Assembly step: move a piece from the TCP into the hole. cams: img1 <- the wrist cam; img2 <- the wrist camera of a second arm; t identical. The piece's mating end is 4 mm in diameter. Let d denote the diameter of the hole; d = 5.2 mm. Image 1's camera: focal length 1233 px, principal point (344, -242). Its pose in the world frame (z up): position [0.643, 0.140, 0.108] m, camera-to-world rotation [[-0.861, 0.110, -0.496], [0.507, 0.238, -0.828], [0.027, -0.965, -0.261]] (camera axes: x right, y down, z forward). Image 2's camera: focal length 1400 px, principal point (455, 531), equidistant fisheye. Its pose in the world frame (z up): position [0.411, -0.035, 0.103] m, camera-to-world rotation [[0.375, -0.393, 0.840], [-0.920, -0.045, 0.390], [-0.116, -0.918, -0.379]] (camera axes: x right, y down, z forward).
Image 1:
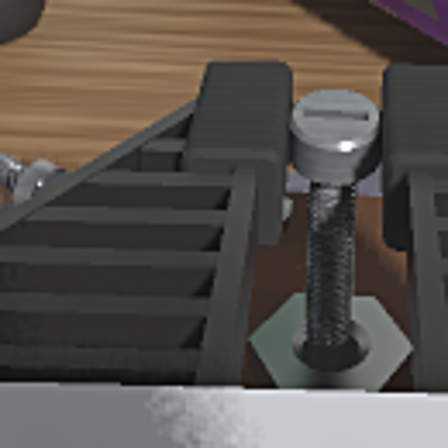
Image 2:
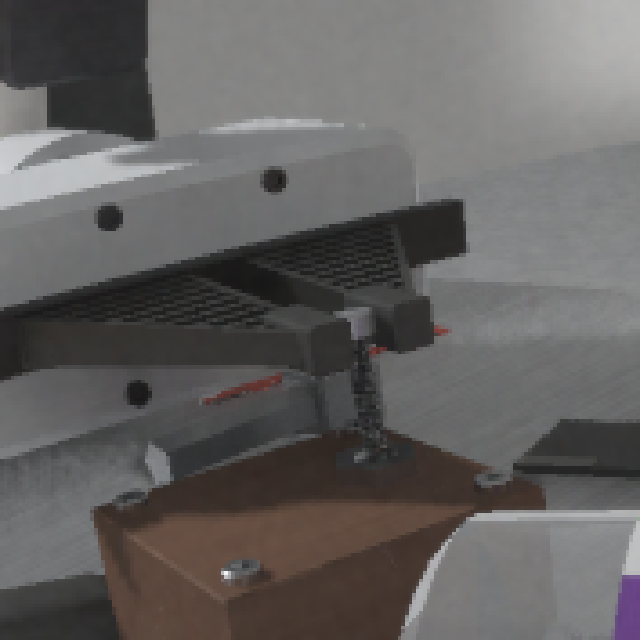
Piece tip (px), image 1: (327, 330)
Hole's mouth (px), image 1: (331, 343)
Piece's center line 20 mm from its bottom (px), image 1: (335, 136)
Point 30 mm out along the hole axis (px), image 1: (340, 24)
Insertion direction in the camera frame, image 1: [-0.03, 0.96, 0.26]
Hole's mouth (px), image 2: (375, 455)
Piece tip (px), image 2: (376, 447)
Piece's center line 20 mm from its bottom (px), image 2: (351, 325)
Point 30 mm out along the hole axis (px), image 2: (348, 271)
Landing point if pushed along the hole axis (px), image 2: (377, 454)
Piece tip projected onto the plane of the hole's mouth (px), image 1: (327, 341)
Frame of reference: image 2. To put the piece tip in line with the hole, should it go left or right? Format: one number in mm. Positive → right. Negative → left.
-0.4
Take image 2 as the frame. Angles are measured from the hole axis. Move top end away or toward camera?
toward
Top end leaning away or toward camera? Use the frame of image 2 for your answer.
away
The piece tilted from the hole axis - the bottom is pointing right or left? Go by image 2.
Right
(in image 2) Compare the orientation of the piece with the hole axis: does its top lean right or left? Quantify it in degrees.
Left, 3.3°
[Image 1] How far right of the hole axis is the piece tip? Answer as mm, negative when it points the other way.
-0.3
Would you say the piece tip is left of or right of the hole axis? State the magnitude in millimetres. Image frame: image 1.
Left, 0.3 mm
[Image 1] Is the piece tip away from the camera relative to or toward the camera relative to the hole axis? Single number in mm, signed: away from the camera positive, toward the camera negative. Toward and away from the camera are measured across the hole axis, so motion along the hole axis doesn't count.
+0.1
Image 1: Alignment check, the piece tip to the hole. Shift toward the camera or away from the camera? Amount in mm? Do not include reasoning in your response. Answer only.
Toward, 0.1 mm
